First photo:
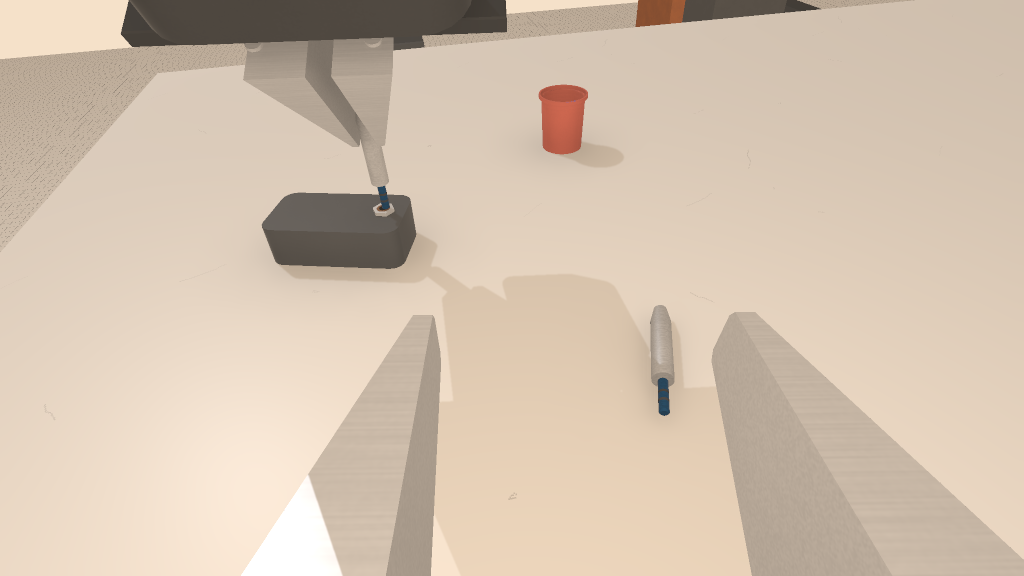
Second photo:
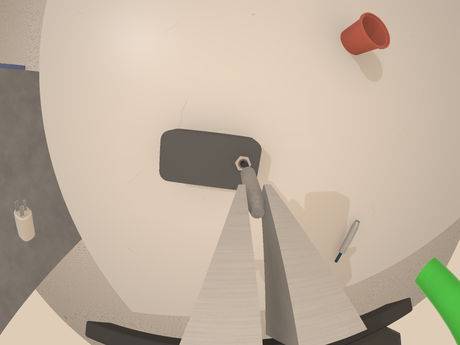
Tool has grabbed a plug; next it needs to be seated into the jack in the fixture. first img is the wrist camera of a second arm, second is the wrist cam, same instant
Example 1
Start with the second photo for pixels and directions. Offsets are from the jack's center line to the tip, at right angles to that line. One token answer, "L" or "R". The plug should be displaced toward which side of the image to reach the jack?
L
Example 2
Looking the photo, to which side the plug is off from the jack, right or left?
Right
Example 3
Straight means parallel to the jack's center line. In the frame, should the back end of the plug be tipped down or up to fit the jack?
up
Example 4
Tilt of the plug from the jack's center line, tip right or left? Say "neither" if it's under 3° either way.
neither
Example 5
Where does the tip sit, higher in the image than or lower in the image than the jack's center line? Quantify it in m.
0.000 m
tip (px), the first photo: (386, 207)
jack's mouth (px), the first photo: (383, 208)
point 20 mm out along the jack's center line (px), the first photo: (374, 167)
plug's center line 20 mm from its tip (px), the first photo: (377, 169)
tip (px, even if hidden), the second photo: (245, 164)
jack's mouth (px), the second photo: (243, 163)
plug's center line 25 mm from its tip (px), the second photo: (250, 182)
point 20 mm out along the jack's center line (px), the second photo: (246, 173)
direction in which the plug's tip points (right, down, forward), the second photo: [-0.01, -0.40, 0.92]
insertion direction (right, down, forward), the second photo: [-0.01, -0.30, 0.96]
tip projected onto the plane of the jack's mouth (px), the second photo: (245, 164)
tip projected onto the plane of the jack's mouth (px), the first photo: (386, 208)
